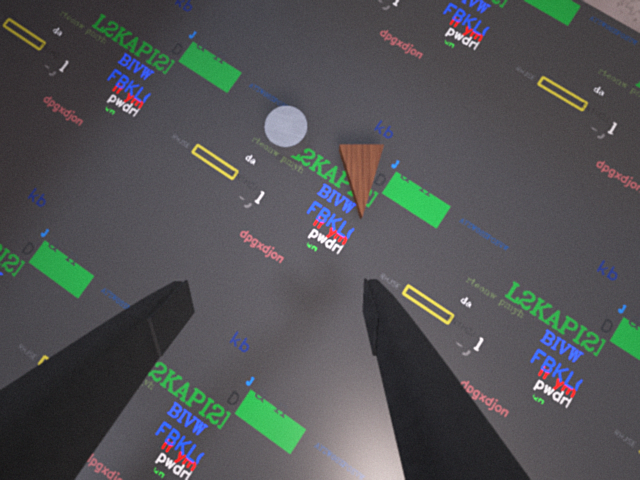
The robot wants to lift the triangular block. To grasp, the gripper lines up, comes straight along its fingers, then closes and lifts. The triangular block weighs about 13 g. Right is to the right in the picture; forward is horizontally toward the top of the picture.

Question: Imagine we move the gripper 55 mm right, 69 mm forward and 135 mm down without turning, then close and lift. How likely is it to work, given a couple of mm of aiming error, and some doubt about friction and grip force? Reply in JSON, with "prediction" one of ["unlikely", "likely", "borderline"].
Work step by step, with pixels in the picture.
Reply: Open fingertips: [320, 205] and [398, 204]
Their height above the table: 8 mm
Way in: clear.
The fingers overlap it by 11 mm from their tips.
Width at the pads: 11 mm
Once gripped, the pads press on it about 15° from head-on.
Weight: about 13 g
Center of mass: [360, 170]
The pads can hold that.
Answer: {"prediction": "likely"}
